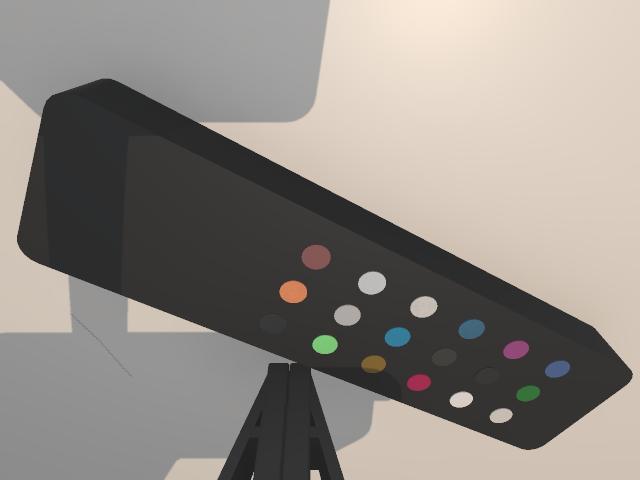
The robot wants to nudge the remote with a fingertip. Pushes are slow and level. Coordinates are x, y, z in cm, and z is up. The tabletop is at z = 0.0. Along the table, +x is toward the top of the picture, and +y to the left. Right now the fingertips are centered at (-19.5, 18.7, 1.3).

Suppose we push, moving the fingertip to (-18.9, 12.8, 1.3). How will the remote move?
It slides, and turns counterclockwise by about 15° (seen from above).

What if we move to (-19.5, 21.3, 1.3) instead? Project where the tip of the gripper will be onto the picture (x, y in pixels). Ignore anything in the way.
(206, 379)

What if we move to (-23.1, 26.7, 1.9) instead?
(59, 467)

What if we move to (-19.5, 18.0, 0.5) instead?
(313, 359)
